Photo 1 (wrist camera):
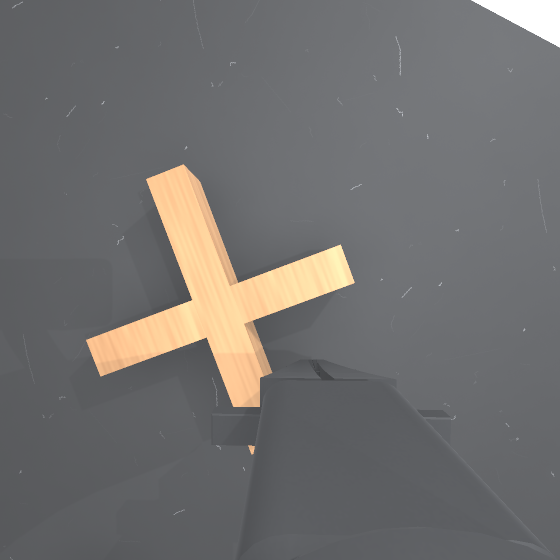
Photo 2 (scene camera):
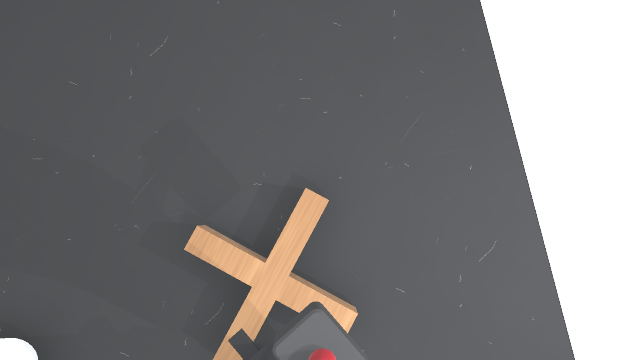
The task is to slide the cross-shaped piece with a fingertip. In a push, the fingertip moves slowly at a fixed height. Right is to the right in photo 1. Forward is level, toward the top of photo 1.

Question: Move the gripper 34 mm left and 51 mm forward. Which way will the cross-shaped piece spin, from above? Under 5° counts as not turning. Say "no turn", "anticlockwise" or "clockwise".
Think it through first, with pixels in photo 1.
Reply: The push goes from (311, 366) to (258, 285).
In photo 1, it goes mostly up.
The center of mass is at (224, 308).
The push's line passes right of the center of mass.
Pushing up, right of the center of mass, turns it counterclockwise.
Answer: anticlockwise

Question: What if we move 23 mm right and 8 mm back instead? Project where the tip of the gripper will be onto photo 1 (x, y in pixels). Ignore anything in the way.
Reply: (348, 378)

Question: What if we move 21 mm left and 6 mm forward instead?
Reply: (278, 356)
